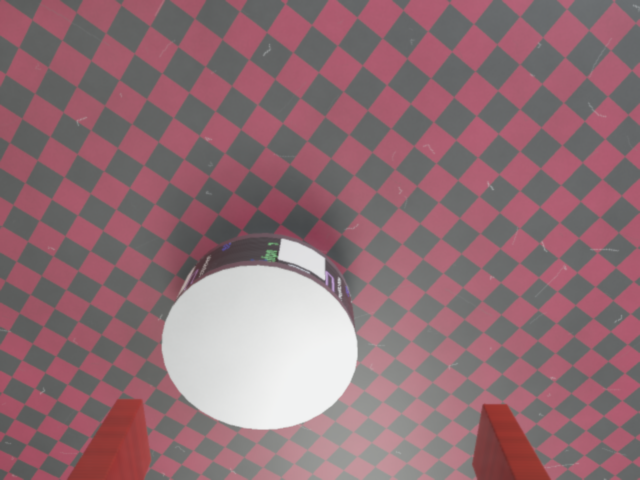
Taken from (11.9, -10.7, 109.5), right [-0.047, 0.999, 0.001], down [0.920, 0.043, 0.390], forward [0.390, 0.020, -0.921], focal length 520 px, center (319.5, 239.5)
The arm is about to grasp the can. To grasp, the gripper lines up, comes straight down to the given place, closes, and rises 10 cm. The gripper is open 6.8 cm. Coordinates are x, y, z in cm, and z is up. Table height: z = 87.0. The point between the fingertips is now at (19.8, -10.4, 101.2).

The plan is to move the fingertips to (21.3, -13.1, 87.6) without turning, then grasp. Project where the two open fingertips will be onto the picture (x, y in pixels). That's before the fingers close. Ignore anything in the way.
(180, 238) and (330, 240)

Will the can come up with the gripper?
No

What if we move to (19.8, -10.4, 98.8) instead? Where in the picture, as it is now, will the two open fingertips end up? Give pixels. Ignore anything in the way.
(176, 360) and (449, 364)

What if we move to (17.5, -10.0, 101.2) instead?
(161, 337) and (520, 342)

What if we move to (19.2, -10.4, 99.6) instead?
(166, 361) and (461, 365)

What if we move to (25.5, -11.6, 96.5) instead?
(168, 460) and (374, 462)
